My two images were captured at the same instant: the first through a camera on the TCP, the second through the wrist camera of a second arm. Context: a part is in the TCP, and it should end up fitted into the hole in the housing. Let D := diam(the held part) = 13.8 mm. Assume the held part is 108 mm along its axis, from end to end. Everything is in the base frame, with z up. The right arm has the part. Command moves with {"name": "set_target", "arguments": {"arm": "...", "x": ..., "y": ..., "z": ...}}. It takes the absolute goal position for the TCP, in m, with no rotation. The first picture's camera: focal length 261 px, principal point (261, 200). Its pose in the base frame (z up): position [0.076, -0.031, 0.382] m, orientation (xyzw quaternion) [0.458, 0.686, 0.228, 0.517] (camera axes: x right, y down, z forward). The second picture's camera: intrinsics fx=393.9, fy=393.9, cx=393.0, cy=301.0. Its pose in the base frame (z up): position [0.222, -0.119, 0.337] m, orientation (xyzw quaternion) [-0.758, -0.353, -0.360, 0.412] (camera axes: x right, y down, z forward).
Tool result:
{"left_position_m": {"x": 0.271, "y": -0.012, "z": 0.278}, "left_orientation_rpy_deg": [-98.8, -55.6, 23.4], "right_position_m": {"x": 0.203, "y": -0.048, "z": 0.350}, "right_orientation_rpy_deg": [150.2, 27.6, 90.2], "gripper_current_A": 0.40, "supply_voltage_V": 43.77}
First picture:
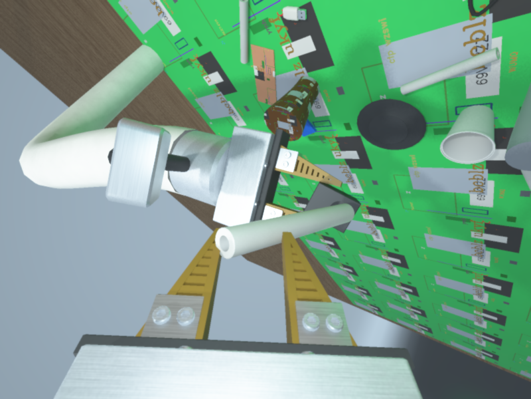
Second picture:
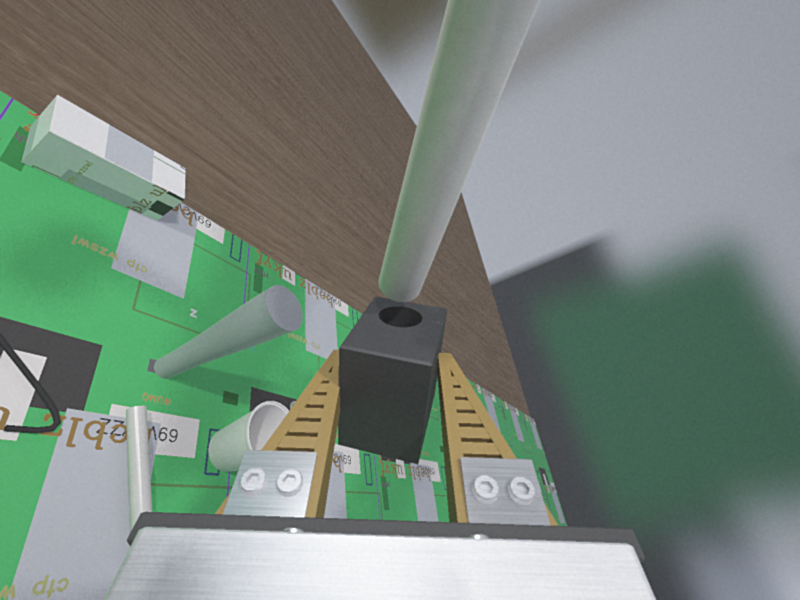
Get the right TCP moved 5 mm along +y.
{"name": "set_target", "arguments": {"arm": "right", "x": 0.203, "y": -0.043, "z": 0.350}}

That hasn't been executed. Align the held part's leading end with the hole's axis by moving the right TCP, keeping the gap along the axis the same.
{"name": "set_target", "arguments": {"arm": "right", "x": 0.204, "y": -0.052, "z": 0.352}}

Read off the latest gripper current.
0.40 A
